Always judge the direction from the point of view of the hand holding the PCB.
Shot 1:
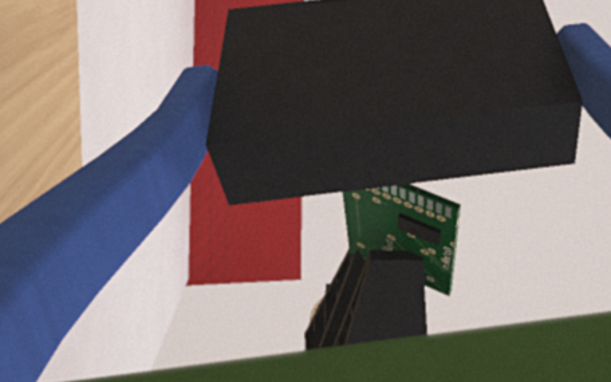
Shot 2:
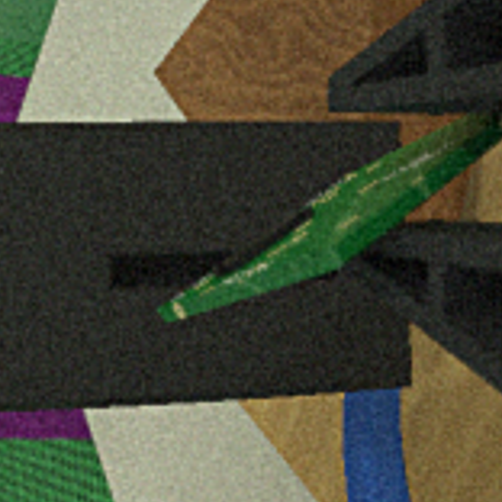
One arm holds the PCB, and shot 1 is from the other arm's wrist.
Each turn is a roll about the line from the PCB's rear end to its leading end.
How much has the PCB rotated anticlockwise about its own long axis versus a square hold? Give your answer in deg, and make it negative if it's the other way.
31
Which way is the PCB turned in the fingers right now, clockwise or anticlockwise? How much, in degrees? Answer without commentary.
anticlockwise, 31°
